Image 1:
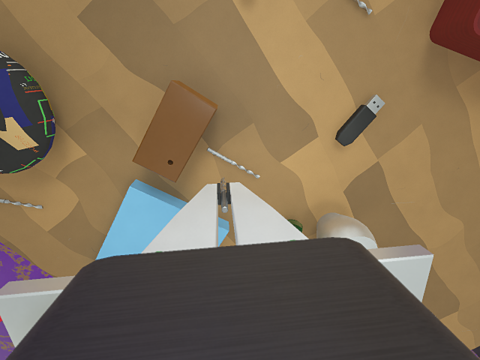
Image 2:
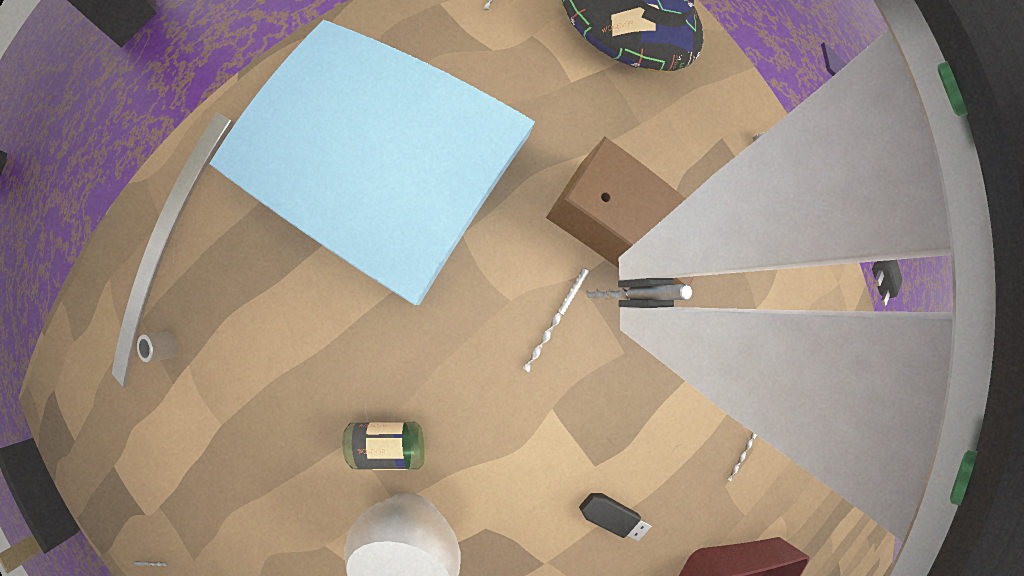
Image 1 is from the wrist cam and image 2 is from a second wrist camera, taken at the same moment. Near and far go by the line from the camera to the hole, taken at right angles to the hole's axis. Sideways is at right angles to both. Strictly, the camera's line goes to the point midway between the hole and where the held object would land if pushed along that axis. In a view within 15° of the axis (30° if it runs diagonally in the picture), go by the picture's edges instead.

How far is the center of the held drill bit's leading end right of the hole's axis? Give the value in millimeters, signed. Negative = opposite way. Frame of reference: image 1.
40.8
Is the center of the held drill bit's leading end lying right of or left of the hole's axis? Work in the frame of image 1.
right
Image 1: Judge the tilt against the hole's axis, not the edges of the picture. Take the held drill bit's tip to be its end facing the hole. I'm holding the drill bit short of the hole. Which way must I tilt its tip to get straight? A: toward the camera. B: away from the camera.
A
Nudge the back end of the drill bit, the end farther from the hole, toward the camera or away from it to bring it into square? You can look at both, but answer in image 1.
Away from it
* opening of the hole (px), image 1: (170, 162)
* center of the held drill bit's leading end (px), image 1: (222, 178)
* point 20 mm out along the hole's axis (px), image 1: (164, 171)
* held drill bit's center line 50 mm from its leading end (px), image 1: (224, 206)
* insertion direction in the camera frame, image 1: [-0.08, -0.38, 0.92]
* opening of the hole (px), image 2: (605, 197)
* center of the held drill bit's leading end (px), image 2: (588, 294)
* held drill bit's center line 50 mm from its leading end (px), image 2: (673, 292)
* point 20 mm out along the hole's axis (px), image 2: (627, 182)
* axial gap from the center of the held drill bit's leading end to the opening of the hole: 8.3 mm
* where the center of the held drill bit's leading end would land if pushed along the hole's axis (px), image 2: (581, 295)
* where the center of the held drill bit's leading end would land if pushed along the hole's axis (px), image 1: (222, 175)
